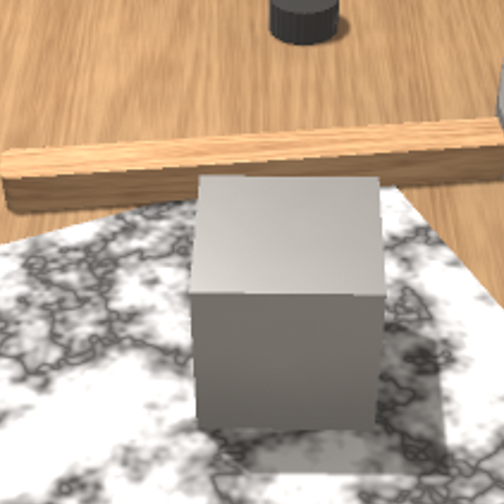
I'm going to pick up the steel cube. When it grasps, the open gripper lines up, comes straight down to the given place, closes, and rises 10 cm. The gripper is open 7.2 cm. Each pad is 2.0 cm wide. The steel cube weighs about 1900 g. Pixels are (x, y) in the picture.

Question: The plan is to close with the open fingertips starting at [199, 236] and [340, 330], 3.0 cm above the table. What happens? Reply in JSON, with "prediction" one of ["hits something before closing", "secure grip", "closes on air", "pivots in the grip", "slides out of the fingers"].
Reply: {"prediction": "hits something before closing"}
